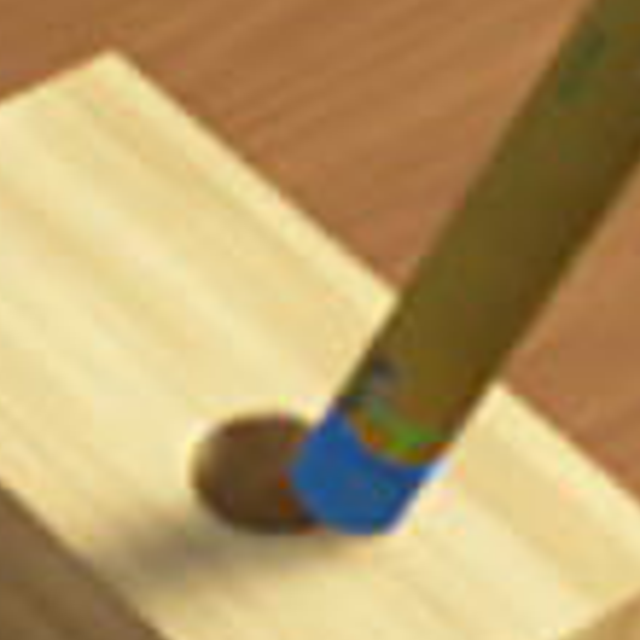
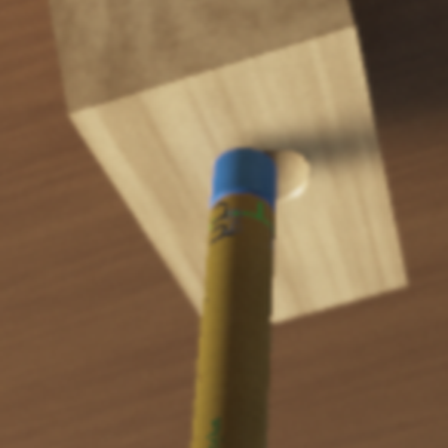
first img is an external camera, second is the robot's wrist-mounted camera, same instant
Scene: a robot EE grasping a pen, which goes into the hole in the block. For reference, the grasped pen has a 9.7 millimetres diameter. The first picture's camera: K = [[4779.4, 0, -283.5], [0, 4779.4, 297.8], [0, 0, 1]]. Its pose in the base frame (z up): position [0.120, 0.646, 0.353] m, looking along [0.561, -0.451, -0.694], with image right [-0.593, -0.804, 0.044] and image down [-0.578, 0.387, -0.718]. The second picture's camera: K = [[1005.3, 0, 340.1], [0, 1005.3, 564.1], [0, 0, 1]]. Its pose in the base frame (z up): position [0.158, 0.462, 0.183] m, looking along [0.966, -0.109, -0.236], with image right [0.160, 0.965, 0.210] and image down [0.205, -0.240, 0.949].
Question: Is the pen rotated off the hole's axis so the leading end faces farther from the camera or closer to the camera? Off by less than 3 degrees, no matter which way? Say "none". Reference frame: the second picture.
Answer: farther
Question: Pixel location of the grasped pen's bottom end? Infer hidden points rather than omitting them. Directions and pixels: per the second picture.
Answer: [245, 167]
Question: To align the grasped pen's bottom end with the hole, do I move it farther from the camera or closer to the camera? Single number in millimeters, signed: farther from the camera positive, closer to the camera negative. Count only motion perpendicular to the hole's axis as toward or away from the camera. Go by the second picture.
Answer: 5.8
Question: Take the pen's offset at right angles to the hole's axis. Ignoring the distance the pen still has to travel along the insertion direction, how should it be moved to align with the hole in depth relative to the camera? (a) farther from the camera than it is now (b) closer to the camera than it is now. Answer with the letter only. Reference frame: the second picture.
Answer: a
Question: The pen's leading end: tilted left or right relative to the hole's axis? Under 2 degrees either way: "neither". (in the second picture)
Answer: right
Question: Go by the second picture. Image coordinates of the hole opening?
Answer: [267, 180]
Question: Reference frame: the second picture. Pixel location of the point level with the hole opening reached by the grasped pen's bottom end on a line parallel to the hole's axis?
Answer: [244, 160]
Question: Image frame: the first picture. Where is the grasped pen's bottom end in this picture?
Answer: [343, 495]
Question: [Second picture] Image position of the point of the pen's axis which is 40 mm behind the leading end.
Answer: [232, 391]
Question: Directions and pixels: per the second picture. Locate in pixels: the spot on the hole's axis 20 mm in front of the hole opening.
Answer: [293, 293]
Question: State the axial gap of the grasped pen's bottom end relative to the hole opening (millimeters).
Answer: 1.2 mm
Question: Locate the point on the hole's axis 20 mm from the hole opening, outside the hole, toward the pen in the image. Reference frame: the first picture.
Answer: [301, 285]
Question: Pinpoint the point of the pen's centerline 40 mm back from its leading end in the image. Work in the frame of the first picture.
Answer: [570, 153]
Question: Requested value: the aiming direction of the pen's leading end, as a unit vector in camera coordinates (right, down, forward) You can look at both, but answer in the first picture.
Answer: [-0.31, 0.64, 0.70]
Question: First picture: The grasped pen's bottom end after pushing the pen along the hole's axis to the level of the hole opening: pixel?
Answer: [341, 506]
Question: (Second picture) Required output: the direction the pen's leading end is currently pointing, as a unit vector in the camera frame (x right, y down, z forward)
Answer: [0.00, -0.91, 0.41]
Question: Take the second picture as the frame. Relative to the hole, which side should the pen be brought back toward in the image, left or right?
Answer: Right
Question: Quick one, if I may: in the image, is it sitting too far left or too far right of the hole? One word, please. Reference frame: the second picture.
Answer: left
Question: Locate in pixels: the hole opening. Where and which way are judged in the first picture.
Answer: [268, 470]
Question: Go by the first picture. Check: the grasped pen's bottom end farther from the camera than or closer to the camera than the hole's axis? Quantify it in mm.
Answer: closer, 2.4 mm
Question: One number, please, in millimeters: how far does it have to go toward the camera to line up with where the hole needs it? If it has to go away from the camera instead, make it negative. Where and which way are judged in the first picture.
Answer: -2.4 mm
